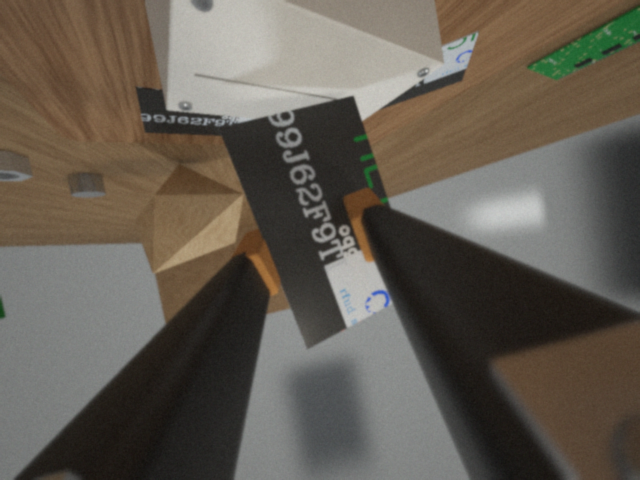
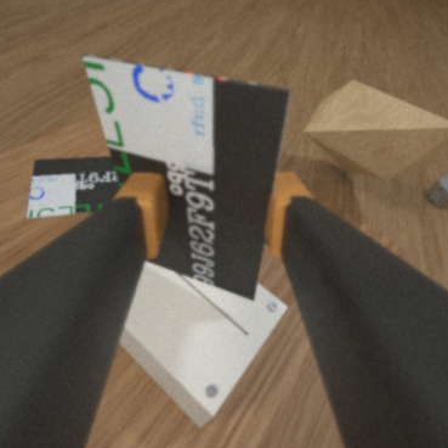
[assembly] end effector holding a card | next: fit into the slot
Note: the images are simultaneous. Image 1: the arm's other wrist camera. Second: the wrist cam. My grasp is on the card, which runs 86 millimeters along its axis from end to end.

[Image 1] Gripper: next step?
Tilt the card's tail end 10° left and 4° towards the camera, pivoting on its tip. Twist it 16° clockwise, as seen from its tail end. Shift the card 0.0036 m left and 0.0022 m towards the camera. Then push it straight in.

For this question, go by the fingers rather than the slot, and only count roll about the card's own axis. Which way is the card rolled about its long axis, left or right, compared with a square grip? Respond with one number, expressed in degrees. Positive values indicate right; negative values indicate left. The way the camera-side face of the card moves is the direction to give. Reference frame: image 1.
23
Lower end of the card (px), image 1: (291, 110)
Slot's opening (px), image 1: (277, 88)
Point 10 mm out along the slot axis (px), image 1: (282, 116)
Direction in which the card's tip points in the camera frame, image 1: [-0.35, -0.93, -0.12]
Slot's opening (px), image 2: (199, 292)
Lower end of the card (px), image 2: (194, 278)
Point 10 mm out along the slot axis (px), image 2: (202, 282)
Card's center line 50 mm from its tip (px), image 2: (186, 189)
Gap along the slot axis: 0.0072 m
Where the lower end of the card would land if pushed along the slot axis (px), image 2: (192, 286)
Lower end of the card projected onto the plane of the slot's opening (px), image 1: (287, 90)

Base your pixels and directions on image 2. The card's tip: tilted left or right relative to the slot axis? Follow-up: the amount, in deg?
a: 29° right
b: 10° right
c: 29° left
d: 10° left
b

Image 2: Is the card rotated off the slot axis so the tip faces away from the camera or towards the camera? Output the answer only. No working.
Towards

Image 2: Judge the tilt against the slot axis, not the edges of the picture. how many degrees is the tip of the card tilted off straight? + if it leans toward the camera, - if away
+4°
